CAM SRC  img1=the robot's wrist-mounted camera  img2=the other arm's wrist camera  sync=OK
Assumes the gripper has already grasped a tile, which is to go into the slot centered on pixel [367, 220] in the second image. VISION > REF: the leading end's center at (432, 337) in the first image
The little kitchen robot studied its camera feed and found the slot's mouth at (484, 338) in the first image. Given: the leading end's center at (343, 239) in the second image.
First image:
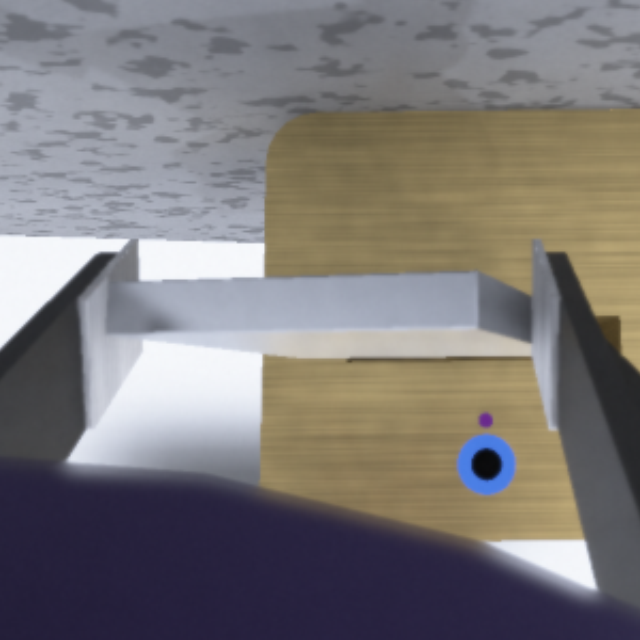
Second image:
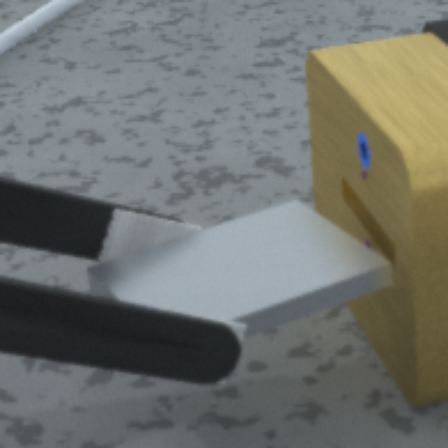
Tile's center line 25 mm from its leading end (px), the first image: (373, 324)
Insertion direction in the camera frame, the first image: [0.00, 0.22, 0.98]
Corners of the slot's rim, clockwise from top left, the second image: (341, 175), (394, 245), (395, 271), (343, 198)
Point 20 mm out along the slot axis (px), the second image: (279, 235)
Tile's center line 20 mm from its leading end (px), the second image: (262, 267)
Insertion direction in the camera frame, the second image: [0.98, -0.16, 0.14]
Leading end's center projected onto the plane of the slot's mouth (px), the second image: (377, 233)
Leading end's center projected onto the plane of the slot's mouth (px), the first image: (432, 339)
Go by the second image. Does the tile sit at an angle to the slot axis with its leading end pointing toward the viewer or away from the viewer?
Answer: Away
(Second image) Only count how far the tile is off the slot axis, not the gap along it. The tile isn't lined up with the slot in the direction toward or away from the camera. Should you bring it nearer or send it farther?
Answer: Farther
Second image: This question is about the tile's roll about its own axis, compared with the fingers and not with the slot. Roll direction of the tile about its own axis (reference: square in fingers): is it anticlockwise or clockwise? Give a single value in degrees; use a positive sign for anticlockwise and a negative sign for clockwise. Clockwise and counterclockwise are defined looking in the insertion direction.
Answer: 0
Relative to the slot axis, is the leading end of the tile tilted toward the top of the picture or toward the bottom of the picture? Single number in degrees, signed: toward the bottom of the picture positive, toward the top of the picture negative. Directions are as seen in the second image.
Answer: -8
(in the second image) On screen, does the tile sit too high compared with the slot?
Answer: No
